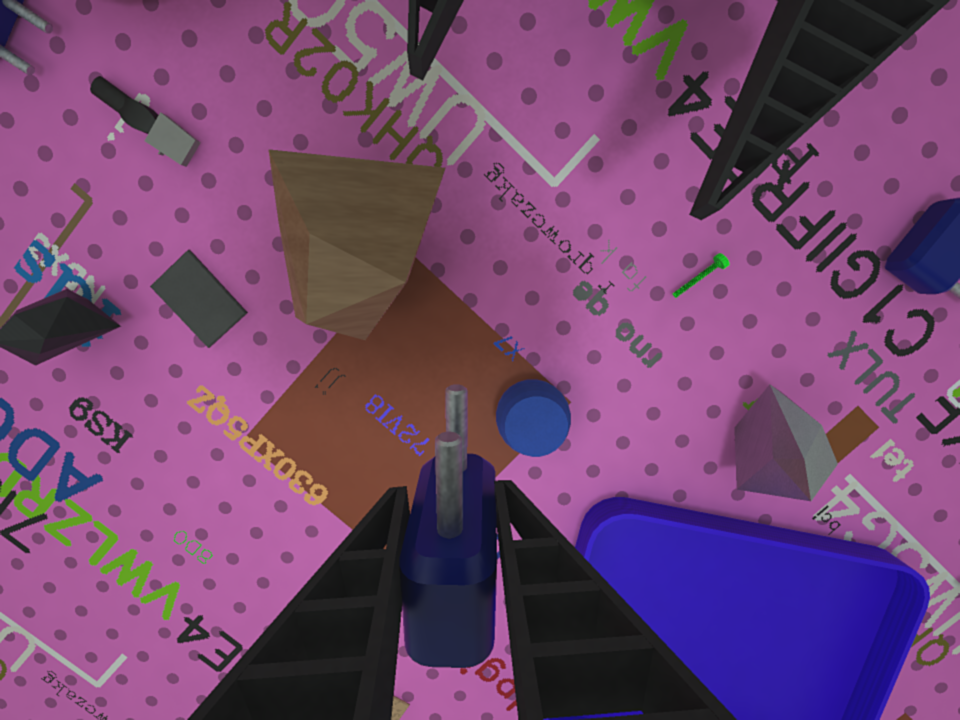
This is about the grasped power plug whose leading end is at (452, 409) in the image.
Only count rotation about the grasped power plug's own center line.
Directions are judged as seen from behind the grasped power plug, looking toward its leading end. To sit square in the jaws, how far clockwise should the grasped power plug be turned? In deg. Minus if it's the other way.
4
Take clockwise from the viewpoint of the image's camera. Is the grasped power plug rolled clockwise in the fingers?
Yes
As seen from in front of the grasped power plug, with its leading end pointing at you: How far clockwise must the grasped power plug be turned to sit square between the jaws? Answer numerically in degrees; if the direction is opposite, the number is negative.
-4
